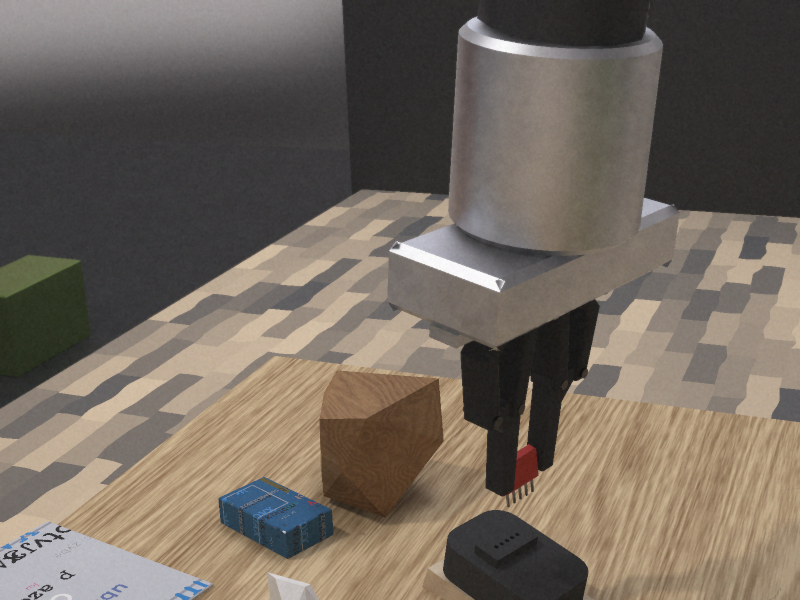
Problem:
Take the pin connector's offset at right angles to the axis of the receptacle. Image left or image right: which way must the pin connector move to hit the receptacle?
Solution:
Image left
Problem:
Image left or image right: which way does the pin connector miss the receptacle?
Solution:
Image right
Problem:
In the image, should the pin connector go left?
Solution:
Yes
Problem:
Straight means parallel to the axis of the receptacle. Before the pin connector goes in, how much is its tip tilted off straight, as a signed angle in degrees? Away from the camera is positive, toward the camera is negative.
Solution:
+7°
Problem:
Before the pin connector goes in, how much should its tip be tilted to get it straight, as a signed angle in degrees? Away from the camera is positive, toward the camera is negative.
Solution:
-7°
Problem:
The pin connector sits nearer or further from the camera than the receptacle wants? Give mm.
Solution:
Further, 2.8 mm.
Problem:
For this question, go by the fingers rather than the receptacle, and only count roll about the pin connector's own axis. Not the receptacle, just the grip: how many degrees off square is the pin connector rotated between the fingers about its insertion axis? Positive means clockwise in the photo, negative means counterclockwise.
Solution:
12°
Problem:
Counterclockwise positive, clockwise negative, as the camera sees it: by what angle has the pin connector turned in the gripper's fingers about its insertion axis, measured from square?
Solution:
-12°
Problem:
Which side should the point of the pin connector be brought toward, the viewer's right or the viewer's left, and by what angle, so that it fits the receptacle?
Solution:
The viewer's left, 12°
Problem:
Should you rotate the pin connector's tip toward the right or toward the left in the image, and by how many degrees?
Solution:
Toward the left, 12°
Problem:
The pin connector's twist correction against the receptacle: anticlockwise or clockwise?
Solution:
The twist correction is anticlockwise.
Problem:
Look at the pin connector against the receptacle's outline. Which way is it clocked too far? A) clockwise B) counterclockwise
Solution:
A
